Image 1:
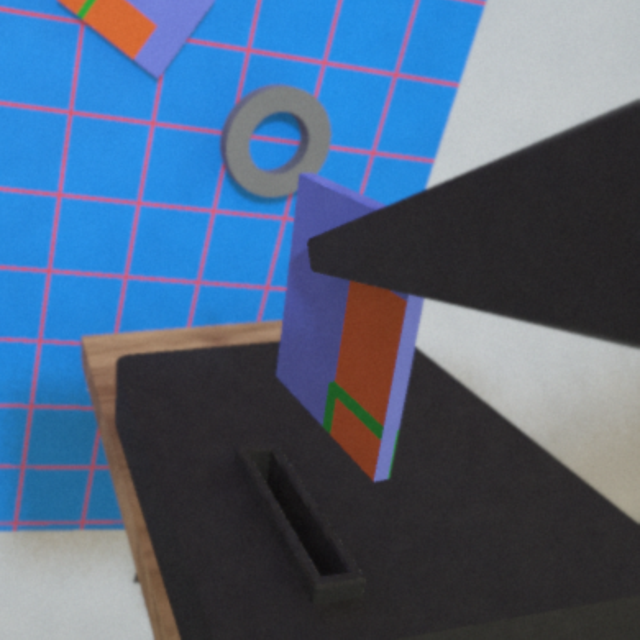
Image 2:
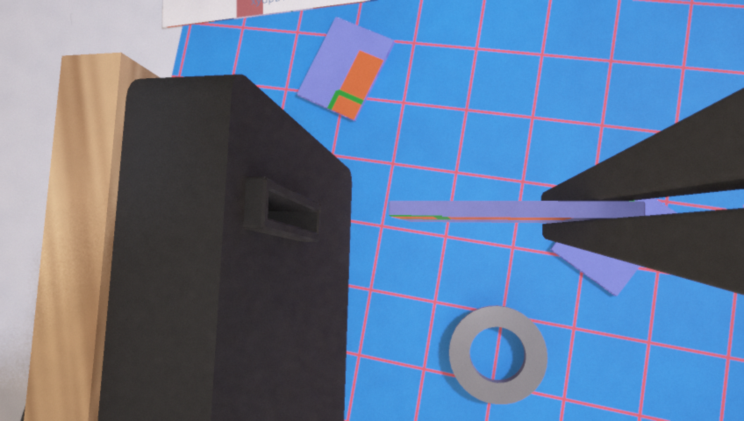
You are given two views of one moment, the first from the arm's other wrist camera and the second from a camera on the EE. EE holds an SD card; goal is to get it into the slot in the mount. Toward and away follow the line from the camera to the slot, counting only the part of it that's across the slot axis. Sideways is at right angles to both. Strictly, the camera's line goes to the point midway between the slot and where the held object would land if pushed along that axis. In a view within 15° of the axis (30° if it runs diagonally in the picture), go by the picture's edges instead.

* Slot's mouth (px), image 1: (292, 503)
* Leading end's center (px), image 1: (325, 422)
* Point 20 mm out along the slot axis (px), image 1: (307, 392)
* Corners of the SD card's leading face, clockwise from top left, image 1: (276, 377), (288, 375), (388, 479), (373, 482)
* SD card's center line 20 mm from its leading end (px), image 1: (345, 288)
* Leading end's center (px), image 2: (400, 212)
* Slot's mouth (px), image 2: (297, 214)
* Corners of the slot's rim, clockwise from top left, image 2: (269, 190), (319, 211), (318, 232), (268, 217)
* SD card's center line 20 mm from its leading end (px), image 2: (533, 213)
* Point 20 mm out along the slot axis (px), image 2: (413, 215)
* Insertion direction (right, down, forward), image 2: [-0.98, -0.01, 0.19]
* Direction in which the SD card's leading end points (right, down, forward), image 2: [-0.98, -0.01, 0.19]
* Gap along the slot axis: 19 mm
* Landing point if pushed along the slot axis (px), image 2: (287, 212)
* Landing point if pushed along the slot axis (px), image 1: (309, 528)

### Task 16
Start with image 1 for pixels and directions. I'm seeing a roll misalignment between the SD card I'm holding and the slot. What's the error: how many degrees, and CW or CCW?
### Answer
4.3° CCW

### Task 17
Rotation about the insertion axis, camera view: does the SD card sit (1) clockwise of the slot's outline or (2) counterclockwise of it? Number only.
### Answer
2

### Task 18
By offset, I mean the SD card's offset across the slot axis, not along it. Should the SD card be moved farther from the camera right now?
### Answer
Yes

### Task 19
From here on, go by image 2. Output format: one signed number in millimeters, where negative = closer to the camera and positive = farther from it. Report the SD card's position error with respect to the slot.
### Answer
-5

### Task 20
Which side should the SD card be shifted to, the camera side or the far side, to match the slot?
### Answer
The far side, 5 mm.
